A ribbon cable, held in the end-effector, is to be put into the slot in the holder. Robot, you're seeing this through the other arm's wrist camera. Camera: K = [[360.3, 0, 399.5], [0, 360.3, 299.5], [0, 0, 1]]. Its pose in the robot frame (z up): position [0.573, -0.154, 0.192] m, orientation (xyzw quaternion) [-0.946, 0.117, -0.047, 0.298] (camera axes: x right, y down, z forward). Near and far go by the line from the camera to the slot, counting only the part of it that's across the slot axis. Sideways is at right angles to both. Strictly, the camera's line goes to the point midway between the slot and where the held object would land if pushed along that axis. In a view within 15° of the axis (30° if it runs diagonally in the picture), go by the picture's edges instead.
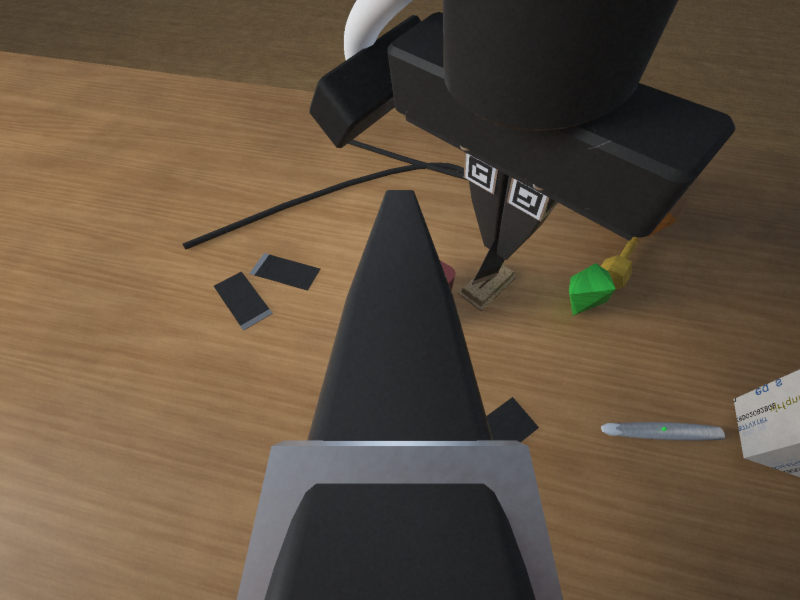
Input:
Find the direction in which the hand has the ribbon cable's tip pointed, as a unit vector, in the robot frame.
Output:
[-0.22, -0.09, -0.97]
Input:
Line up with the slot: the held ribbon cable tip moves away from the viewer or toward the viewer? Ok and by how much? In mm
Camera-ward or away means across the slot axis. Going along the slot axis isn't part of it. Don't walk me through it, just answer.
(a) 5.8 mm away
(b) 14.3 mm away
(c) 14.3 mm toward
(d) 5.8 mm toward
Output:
b
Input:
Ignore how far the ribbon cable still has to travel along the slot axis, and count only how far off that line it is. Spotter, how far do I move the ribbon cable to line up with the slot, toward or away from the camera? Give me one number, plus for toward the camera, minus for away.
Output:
-14.3 mm
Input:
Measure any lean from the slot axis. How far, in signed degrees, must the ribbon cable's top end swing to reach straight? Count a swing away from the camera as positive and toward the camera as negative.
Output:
-12°
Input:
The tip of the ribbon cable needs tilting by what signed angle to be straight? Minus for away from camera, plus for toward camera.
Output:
-12°
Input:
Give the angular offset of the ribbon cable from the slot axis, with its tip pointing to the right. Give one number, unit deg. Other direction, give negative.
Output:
-7
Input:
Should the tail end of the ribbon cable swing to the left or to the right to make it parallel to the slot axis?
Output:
Left
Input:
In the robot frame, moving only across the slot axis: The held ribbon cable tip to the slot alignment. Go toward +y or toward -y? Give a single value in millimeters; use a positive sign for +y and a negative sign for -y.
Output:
9.8
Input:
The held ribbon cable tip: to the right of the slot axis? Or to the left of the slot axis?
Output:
Left
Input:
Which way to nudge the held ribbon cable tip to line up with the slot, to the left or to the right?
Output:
Right
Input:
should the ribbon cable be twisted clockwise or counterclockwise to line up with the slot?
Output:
counterclockwise
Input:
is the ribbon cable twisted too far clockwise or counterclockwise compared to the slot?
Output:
clockwise
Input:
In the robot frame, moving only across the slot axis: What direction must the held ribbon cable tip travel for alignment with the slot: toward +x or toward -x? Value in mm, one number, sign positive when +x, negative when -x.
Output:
10.9
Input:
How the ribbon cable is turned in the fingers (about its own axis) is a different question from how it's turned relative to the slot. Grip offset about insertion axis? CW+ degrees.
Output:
+14°
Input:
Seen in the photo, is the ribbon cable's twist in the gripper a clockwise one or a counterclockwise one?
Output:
It's a clockwise twist.
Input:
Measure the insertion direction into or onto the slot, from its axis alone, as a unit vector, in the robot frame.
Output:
[0.00, 0.00, -1.00]
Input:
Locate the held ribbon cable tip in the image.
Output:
(483, 280)
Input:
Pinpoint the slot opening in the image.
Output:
(489, 279)
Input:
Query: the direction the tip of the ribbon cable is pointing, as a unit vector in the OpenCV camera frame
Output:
[-0.21, 0.67, 0.71]
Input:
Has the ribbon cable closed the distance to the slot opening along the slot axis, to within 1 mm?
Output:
No
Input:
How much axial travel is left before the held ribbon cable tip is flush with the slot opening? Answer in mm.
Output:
14.1 mm
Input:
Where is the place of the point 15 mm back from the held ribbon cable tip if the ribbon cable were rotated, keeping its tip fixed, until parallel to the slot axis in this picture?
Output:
(489, 264)
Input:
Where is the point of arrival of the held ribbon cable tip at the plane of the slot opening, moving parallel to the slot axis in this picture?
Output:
(479, 294)
